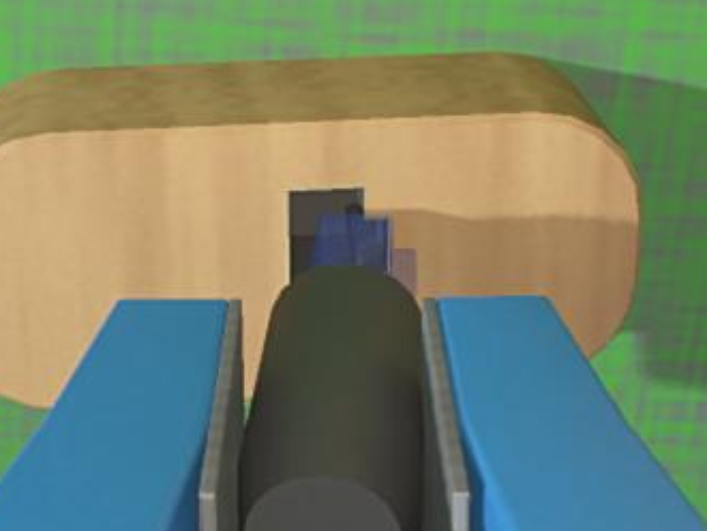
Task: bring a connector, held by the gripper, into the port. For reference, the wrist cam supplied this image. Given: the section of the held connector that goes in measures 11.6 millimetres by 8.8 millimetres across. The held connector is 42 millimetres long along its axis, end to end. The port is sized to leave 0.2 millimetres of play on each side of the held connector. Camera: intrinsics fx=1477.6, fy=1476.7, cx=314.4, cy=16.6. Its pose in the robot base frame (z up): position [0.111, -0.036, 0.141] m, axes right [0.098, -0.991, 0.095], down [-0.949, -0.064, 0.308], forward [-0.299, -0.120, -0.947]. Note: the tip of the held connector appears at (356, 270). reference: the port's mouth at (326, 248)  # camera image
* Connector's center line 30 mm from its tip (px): (335, 462)
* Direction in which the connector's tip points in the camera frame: [0.08, -0.30, 0.95]
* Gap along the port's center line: 2 mm
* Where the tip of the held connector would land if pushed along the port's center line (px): (354, 261)
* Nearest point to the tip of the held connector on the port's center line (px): (328, 257)
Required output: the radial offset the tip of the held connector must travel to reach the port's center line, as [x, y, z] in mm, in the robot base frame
[1.2, 2.7, 0.0]
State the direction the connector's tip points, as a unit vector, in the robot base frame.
[0.01, -0.17, -0.98]
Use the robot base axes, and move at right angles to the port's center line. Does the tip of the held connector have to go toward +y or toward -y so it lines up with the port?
+y
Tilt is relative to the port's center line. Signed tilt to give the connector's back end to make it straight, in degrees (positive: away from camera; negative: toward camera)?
+2.6°
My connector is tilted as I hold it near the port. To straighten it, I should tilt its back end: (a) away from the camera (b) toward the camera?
a
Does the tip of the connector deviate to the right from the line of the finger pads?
Yes
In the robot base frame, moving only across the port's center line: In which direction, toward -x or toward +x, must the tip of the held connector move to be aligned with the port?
+x
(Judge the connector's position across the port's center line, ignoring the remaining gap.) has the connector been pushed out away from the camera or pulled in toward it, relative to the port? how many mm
pushed out away from the camera, 2 mm
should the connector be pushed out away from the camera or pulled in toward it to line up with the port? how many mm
pulled in toward the camera, 2 mm
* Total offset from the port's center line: 3 mm
